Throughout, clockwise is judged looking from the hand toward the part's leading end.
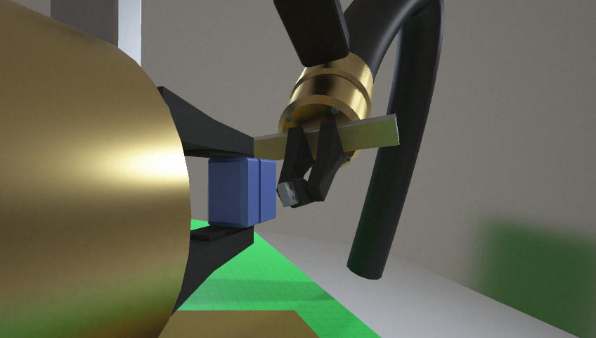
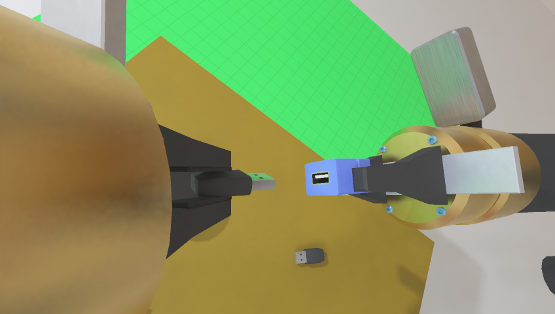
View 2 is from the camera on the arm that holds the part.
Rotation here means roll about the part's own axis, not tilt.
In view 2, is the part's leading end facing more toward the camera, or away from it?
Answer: away

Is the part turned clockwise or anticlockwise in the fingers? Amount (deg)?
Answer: clockwise, 14°

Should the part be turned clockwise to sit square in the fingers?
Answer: no
